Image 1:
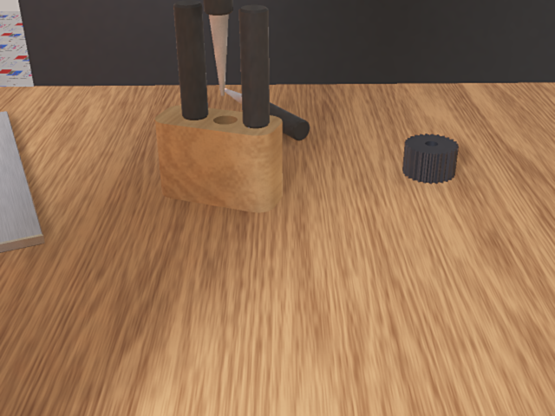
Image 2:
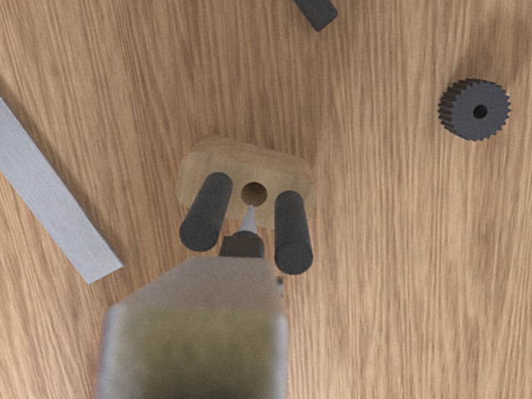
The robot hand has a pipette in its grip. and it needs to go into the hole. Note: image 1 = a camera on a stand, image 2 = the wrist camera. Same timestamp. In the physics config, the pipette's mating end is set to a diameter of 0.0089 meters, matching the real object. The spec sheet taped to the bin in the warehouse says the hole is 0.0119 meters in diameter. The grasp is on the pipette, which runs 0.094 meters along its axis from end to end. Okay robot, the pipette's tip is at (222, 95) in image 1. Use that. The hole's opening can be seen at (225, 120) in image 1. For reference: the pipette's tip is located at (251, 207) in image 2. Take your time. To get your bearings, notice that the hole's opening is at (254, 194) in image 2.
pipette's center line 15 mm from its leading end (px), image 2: (249, 220)
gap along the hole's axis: 13.0 mm
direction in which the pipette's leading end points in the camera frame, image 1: [0.01, 0.88, 0.48]
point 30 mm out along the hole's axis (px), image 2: (250, 219)
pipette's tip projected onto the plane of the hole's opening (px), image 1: (223, 120)
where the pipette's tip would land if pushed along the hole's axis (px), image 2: (252, 197)
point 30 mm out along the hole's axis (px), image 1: (222, 59)
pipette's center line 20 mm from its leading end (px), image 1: (220, 54)
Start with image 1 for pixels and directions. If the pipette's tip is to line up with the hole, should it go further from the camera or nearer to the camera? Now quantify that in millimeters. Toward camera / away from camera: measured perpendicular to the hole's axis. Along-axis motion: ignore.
1.1 mm further
